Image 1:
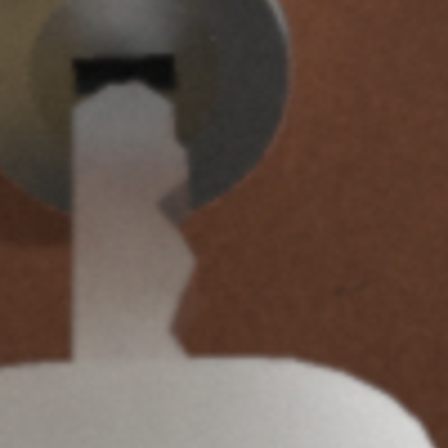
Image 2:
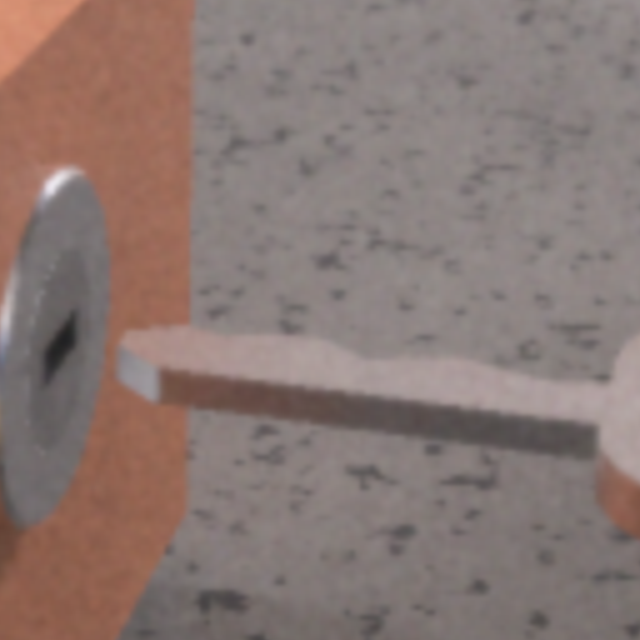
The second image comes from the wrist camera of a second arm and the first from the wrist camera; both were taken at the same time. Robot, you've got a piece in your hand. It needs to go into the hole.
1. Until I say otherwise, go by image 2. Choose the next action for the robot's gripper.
It's lined up and straight, so slide it straight in.
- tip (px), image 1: (126, 101)
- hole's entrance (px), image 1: (124, 74)
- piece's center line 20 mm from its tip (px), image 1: (138, 283)
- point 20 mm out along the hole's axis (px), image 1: (136, 242)
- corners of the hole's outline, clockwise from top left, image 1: (71, 57), (174, 53), (177, 91), (74, 95)
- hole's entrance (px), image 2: (58, 348)
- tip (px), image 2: (123, 355)
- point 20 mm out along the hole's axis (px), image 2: (384, 390)
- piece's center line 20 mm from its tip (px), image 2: (452, 398)
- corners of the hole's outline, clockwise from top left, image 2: (75, 306), (75, 345), (41, 392), (41, 352)
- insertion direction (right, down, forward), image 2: [-0.97, -0.11, 0.19]
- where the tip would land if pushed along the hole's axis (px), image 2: (58, 347)
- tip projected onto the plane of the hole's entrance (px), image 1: (124, 73)
